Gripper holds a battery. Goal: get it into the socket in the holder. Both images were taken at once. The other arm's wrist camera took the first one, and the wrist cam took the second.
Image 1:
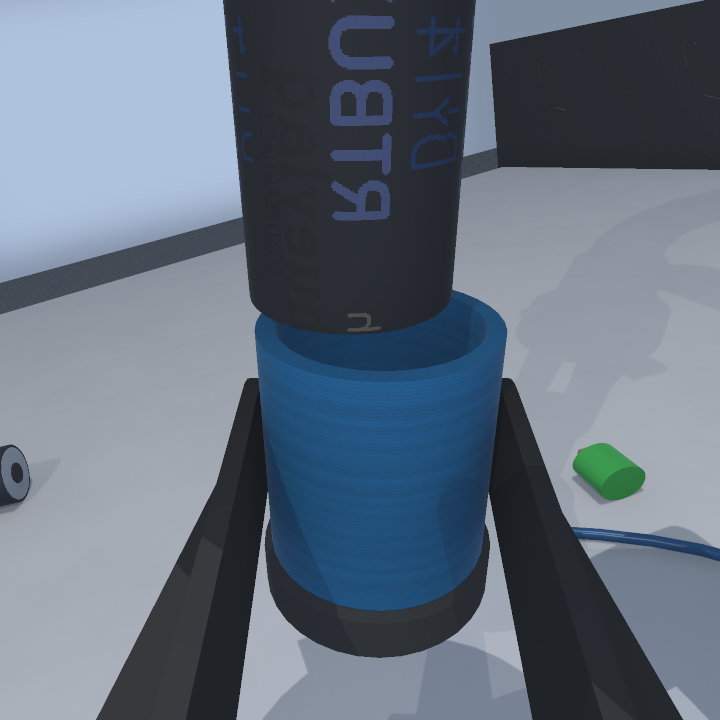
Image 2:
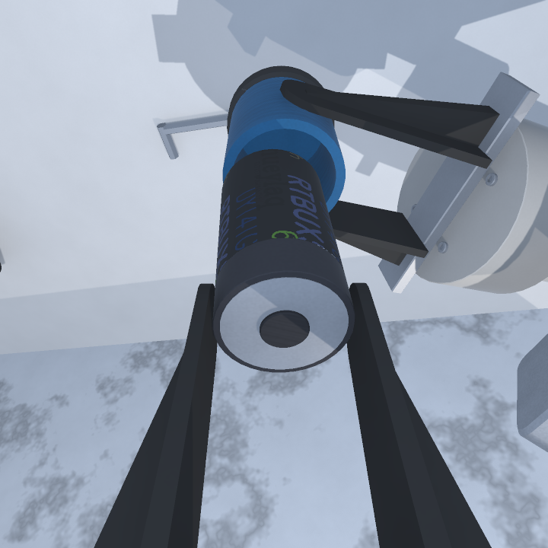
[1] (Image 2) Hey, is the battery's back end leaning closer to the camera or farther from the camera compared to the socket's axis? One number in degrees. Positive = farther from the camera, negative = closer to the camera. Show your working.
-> If it were straight, the battery would be seen about 29° from end-on
It's seen about 30° from end-on
Its back end leans 30 - 29 = 1° farther from the camera, so its tip points closer to the camera
So: 1

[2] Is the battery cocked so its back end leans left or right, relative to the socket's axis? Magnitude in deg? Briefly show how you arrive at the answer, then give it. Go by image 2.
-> Tip at (271, 195)
50 mm back along its center line: (281, 295)
If it were straight, that would be at (273, 294)
The difference has a component of 7.8 px right
At about 4.03 px/mm, that's 7.8 / 4.03 = 1.9 mm
Its back end leans asin(1.9 / 50) = 2° that way, so its tip points left
So: right, 2°

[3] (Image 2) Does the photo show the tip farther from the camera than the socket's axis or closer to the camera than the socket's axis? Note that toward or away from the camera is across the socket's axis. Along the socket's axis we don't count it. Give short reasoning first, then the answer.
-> Image 2: tip at (271, 195), socket at (284, 179)
Image 1: tip at (350, 291), socket at (380, 321)
Let g be the gap along the axis, d the offset away from image 2's camera, and s the offset to the right in image 2
s ≈ -4.3 mm
In image 2 it looks 5.0 mm out along the axis: 0.45 g + 0.89 d + 0.03 s = 5.0
In image 1 it looks 5.0 mm out along the axis: 0.92 g - 0.17 d - 0.36 s = 5.0
Solving: g = 4.4 mm, d = 3.5 mm
So: farther
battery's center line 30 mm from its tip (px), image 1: (350, 94)
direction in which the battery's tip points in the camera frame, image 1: [0.00, 0.87, 0.49]
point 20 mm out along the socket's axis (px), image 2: (285, 210)
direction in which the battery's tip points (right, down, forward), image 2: [-0.05, -0.63, 0.78]
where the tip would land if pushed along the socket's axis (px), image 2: (271, 189)
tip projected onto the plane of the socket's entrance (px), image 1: (351, 315)
